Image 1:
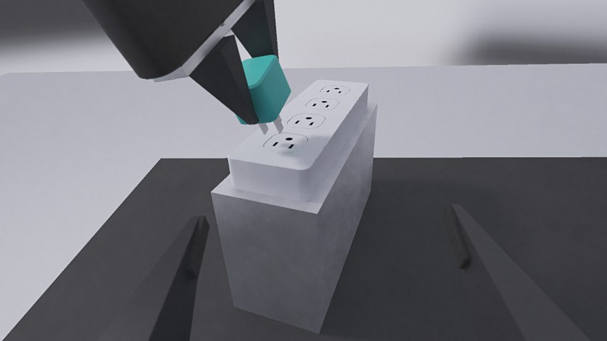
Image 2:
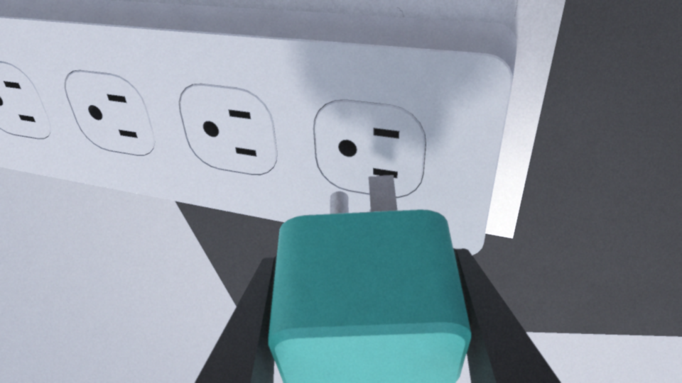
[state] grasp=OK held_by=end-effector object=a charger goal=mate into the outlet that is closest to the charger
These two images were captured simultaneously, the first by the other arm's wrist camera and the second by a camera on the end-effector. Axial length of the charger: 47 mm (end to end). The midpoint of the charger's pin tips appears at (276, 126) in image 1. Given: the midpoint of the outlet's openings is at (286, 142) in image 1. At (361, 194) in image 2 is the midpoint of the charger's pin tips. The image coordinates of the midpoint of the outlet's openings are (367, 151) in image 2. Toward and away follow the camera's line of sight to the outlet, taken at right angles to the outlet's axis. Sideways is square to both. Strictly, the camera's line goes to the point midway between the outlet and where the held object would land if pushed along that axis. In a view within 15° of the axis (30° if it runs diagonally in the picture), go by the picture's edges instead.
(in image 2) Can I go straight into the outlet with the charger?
Not yet. Tilt the charger's tail end 21.8° left and 3.4° closer to the camera, pivoting on its tip. Shift the charger 4.2 mm left and 4.7 mm closer to the camera. Then guide it straight in.
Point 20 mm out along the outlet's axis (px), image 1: (284, 117)
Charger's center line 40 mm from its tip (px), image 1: (253, 80)
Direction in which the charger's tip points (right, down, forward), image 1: [0.32, 0.68, 0.66]
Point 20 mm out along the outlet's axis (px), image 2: (344, 190)
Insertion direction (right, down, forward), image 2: [0.32, -0.55, 0.77]
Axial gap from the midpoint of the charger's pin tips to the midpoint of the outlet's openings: 12.5 mm
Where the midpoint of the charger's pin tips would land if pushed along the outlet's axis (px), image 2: (374, 170)
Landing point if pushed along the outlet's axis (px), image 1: (277, 142)
